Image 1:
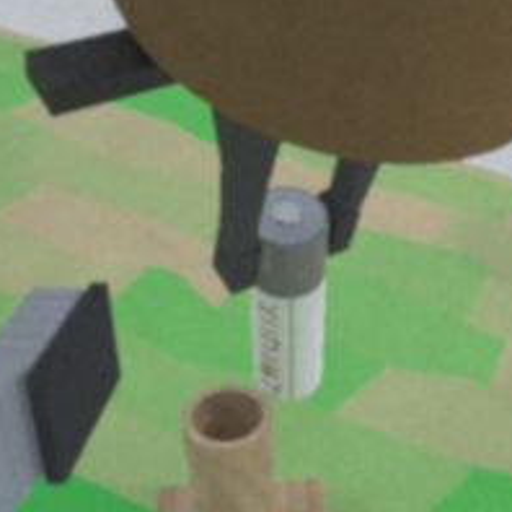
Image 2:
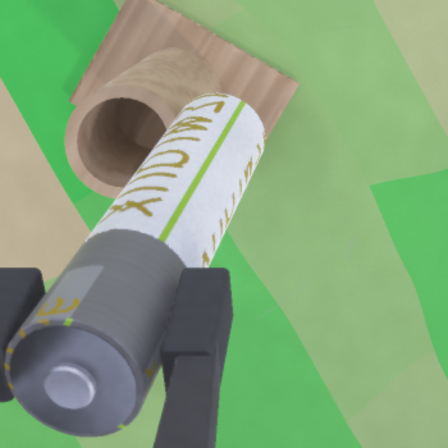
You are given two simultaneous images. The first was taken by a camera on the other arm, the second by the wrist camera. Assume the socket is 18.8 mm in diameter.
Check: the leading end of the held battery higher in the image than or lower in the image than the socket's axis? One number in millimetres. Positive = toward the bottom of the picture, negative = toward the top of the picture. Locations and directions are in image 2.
-3
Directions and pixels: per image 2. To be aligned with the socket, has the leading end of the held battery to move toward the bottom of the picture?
Yes
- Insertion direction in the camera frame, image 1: [-0.07, 0.75, 0.66]
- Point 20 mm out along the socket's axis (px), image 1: (222, 359)
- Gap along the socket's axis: 2 mm
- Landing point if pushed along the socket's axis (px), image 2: (223, 130)
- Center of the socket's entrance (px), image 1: (227, 415)
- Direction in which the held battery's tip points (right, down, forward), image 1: [-0.11, 0.56, 0.82]
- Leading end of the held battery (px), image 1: (287, 373)
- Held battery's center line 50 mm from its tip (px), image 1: (287, 258)
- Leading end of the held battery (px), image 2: (221, 133)
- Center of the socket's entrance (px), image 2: (122, 142)
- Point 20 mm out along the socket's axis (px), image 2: (89, 174)
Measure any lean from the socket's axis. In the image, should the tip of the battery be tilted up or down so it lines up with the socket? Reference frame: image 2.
down
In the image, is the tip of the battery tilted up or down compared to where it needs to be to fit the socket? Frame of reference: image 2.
up
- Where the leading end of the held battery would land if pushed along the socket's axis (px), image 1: (288, 379)
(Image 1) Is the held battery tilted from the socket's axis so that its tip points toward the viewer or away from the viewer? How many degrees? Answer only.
Away, 14°
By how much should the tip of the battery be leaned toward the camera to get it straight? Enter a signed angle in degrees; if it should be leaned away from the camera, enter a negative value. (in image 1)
14°
